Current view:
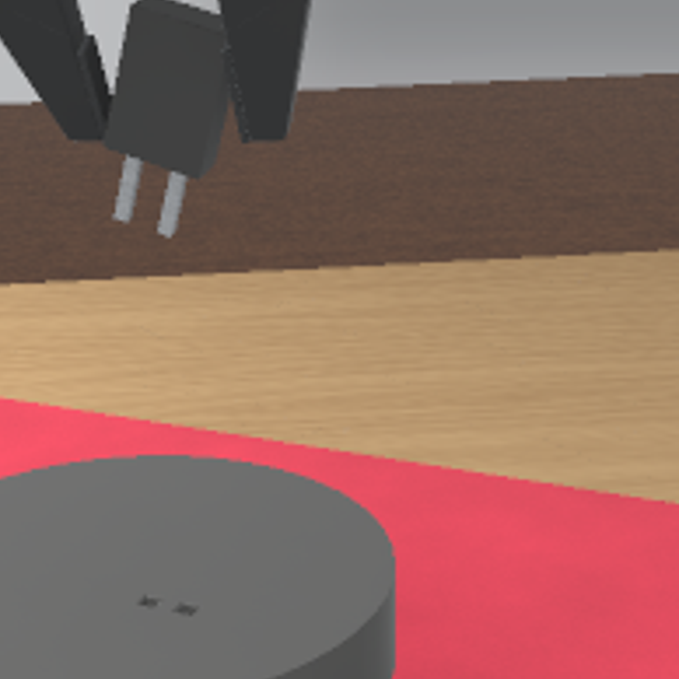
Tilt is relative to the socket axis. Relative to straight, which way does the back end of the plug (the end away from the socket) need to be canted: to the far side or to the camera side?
Far side
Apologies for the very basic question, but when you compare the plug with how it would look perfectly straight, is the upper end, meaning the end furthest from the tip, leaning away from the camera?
No
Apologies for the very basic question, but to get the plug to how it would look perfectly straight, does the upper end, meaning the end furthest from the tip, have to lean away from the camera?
Yes
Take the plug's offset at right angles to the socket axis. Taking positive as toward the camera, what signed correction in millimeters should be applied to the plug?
-4.1 mm
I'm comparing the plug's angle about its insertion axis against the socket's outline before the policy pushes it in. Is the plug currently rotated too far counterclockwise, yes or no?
Yes.
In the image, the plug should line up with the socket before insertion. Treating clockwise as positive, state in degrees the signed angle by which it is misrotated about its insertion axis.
-10°
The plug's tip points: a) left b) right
a
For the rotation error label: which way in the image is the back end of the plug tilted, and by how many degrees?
Right, 15°
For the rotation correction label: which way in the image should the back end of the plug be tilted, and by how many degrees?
Left, 15°
